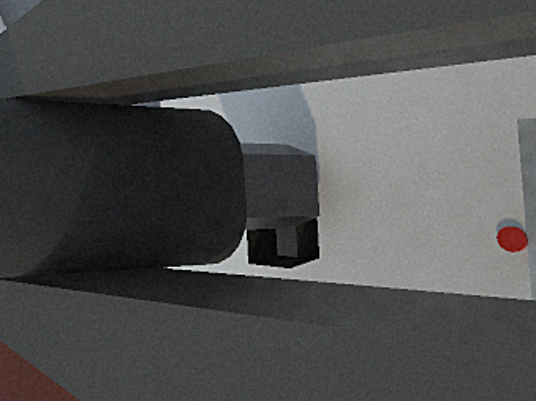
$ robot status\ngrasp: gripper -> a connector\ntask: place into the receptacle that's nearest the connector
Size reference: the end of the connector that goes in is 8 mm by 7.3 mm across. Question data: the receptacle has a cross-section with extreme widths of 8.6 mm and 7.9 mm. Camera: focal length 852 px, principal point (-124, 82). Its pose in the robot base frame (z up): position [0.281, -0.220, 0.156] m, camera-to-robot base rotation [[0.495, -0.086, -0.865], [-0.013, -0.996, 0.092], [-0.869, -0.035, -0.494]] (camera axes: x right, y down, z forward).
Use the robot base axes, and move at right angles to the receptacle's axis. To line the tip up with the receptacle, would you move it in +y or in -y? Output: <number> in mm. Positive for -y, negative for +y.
3.9

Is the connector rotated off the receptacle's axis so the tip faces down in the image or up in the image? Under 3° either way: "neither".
neither

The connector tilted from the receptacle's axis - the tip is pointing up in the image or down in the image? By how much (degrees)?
Down, 2°

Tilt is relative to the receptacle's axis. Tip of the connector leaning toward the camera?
Yes

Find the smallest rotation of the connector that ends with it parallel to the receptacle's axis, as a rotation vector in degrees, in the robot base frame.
[1, 2, 0]

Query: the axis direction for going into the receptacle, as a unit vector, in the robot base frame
[0.00, 0.00, -1.00]

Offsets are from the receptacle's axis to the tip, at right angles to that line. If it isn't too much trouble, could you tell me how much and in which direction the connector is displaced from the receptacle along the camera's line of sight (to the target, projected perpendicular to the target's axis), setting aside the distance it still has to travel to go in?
2.2 mm toward the camera

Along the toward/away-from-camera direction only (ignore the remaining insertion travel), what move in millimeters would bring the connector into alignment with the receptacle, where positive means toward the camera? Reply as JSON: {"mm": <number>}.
{"mm": -2.2}

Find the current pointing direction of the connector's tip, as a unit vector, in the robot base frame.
[0.04, -0.02, -1.00]
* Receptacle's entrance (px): (280, 224)
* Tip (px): (284, 185)
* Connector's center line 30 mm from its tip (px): (37, 186)
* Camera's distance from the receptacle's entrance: 9.5 cm
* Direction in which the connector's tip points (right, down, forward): [0.89, 0.05, 0.46]
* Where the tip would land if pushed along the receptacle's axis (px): (295, 185)
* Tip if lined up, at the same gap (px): (270, 224)
